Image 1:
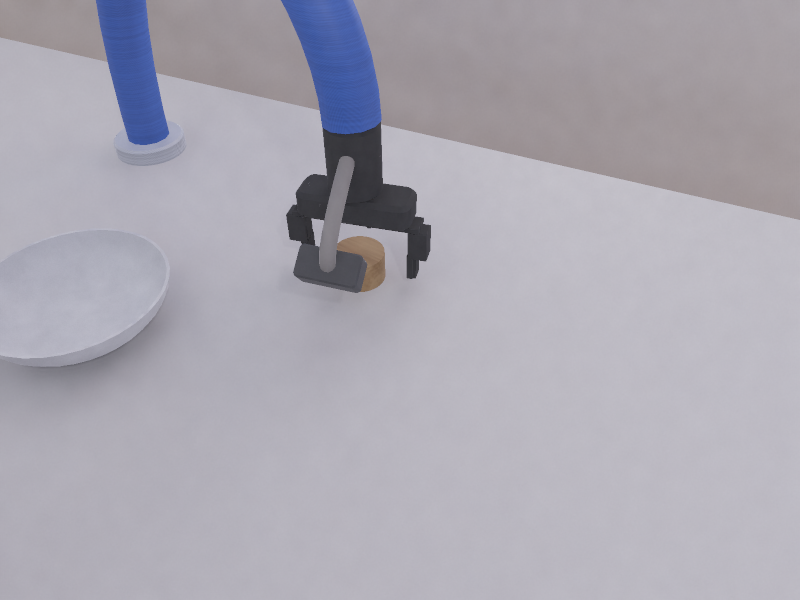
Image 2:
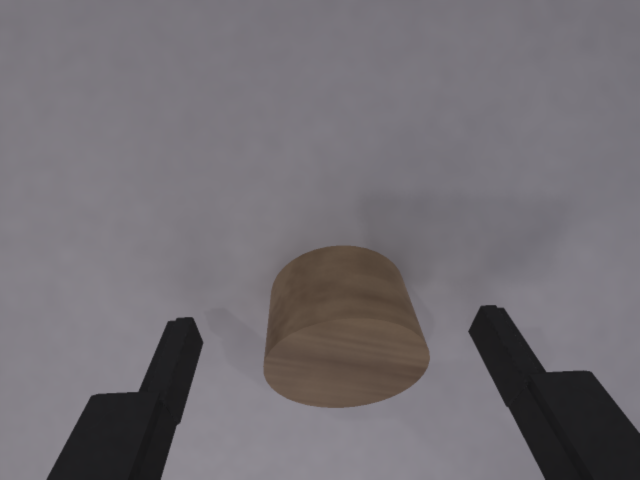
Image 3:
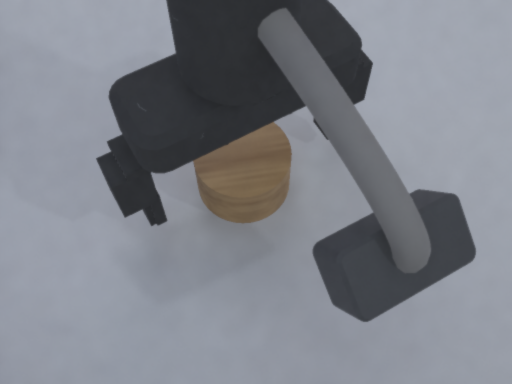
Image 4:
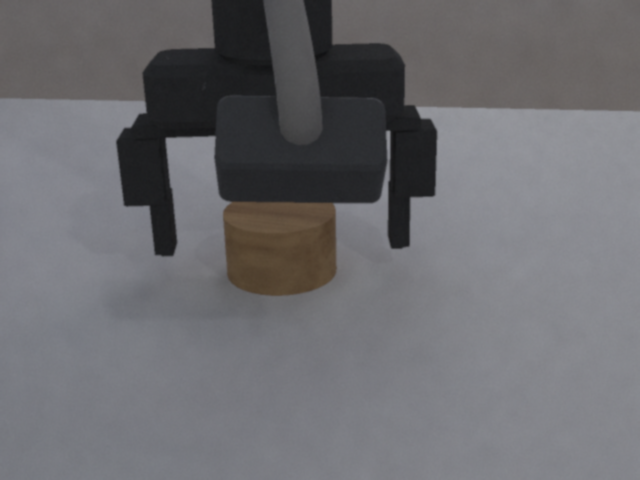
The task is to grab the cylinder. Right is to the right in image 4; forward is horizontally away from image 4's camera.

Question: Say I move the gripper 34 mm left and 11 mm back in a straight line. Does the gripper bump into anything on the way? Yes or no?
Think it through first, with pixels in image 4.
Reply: Path of the gripper's tip: [282, 246] to [210, 257]
Height above the table: 12 mm to 12 mm
After 26 mm, a finger hits the cylinder at [336, 244].
Answer: Yes
